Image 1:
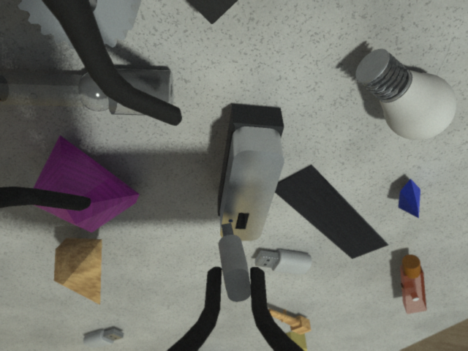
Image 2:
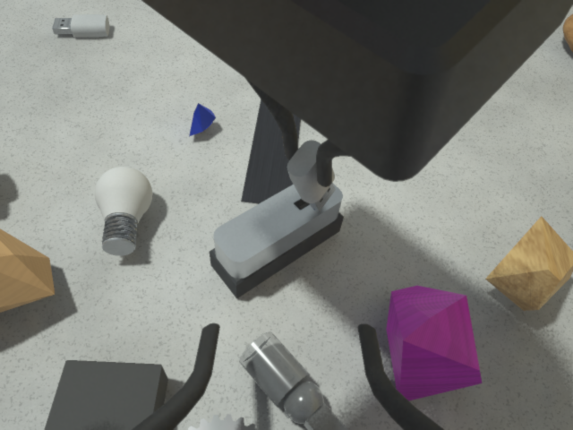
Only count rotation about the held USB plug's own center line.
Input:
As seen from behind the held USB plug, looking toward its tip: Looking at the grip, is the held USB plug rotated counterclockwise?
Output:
yes
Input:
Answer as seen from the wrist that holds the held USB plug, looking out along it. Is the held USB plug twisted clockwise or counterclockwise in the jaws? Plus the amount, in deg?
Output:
counterclockwise, 7°
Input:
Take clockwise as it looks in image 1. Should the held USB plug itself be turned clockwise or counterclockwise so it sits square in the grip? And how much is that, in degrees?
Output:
clockwise, 7°
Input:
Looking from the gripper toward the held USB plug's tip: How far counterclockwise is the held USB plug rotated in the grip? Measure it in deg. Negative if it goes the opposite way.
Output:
+7
